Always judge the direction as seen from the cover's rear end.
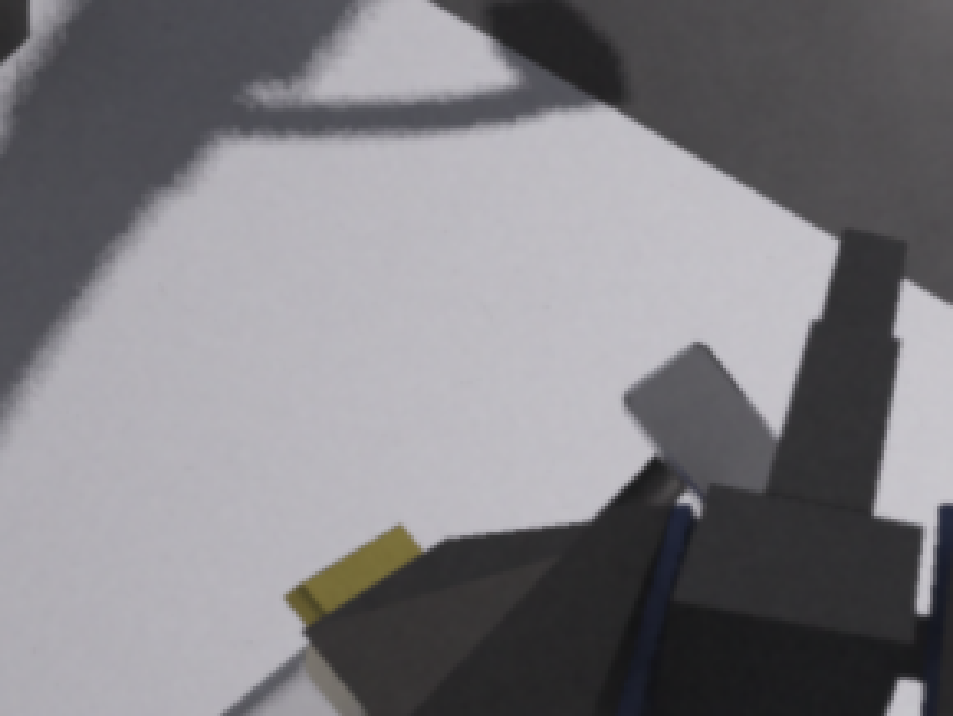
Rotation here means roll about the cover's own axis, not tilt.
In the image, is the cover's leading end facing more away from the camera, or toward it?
away
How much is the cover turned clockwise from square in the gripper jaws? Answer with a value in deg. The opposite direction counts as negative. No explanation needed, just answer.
+16.4
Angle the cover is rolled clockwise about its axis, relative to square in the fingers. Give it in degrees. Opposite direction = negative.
+16.4
